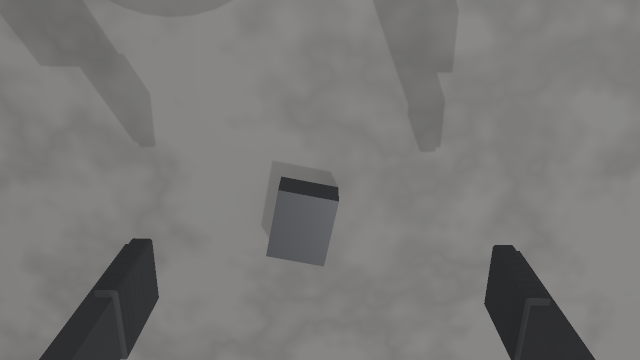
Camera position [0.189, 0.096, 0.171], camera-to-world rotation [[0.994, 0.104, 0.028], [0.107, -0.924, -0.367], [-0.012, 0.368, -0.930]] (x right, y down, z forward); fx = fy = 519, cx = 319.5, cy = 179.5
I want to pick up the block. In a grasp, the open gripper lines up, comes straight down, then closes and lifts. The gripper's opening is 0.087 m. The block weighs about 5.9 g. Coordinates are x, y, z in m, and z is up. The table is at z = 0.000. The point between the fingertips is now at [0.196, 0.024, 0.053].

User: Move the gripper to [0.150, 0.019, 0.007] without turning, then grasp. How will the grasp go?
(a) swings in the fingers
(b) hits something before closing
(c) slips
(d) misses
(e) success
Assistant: b
